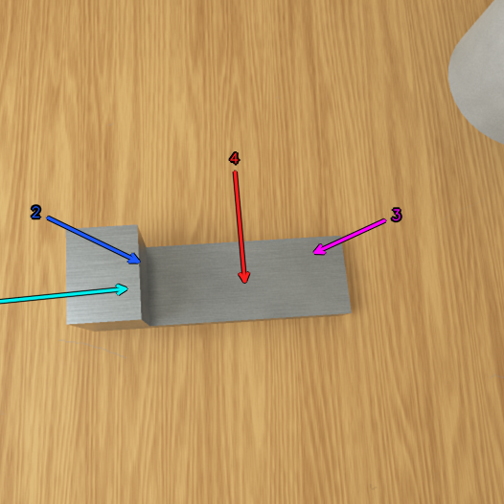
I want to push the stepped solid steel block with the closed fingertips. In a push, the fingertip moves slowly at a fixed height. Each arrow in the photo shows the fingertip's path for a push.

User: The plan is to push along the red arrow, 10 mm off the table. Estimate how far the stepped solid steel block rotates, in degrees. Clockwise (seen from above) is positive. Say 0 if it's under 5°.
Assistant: 26
